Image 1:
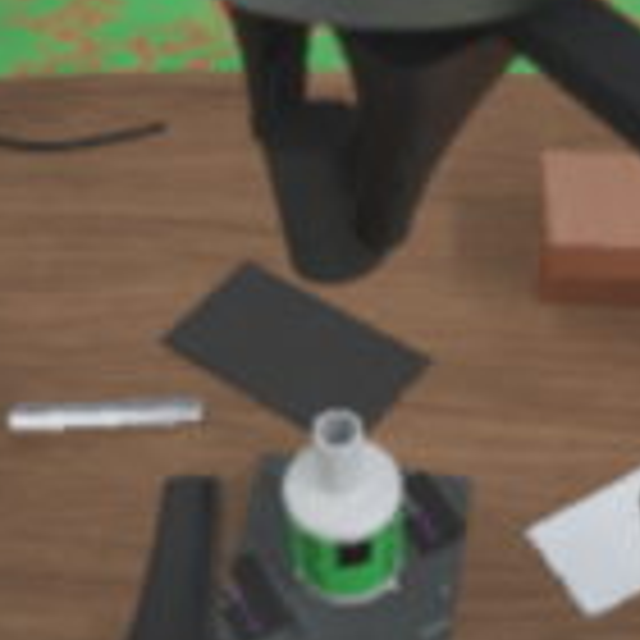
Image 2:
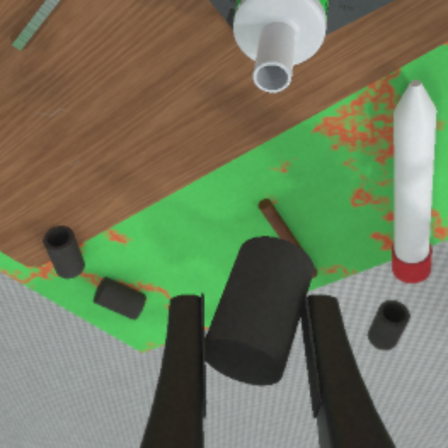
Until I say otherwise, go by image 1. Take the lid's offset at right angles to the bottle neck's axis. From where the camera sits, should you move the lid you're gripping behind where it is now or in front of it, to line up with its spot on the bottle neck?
Behind

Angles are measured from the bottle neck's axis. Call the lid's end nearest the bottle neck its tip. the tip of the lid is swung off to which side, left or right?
right

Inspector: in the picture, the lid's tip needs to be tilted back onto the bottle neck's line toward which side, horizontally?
Left

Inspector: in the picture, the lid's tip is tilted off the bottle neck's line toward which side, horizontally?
Right

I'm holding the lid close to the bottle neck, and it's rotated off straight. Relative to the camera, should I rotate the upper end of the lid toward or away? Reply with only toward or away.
toward

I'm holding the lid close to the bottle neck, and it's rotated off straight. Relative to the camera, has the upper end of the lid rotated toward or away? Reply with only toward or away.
away

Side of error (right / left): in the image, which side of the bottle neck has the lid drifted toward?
Right

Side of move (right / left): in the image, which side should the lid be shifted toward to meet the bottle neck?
Left
